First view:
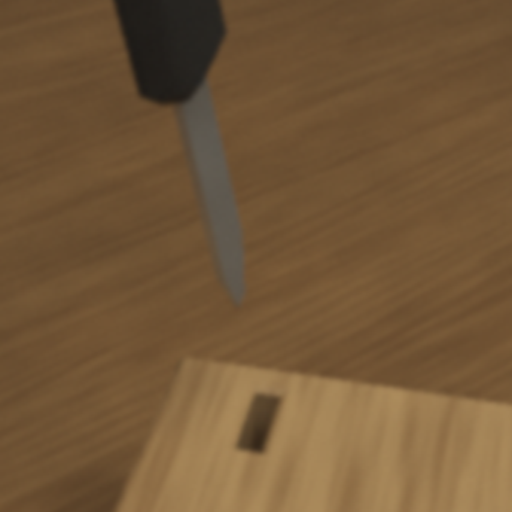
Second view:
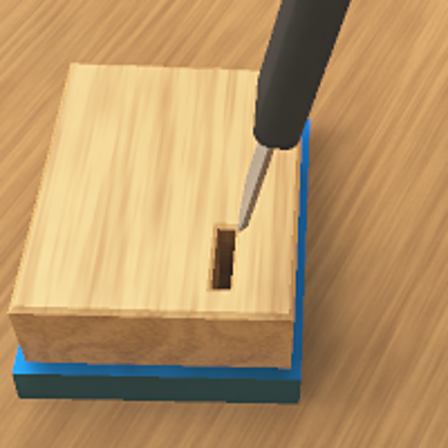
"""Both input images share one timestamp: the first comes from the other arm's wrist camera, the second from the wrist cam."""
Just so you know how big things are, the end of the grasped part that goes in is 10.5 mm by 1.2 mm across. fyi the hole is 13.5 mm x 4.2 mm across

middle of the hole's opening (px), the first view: [258, 417]
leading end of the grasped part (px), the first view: [240, 299]
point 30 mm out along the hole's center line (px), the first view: [262, 256]
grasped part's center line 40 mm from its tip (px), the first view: [180, 50]
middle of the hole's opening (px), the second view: [224, 256]
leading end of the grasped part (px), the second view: [239, 223]
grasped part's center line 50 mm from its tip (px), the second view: [292, 67]
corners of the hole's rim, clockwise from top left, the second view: [217, 227], [236, 227], [231, 288], [211, 287]
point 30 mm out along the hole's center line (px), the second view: [221, 186]
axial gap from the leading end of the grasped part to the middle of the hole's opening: 20.2 mm
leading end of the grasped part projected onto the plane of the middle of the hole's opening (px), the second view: [239, 269]
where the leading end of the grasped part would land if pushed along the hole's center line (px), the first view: [238, 403]
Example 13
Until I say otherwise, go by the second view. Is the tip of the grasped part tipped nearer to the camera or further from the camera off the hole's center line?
nearer
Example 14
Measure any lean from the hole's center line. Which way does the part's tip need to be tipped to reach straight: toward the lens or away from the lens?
Away from the lens, by 3°.
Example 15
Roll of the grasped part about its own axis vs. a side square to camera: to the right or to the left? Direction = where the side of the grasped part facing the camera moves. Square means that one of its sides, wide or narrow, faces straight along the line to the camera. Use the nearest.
right
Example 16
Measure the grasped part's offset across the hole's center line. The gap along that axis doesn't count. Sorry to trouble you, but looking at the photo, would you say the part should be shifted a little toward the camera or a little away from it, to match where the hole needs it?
away
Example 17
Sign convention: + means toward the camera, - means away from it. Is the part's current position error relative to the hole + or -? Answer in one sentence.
The error is +.
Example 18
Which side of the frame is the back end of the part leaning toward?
Right
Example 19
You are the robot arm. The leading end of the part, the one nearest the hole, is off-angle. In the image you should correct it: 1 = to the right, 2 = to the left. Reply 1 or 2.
1
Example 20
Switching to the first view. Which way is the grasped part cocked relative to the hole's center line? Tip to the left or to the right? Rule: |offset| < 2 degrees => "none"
right
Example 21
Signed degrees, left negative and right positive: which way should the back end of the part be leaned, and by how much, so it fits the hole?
+11°
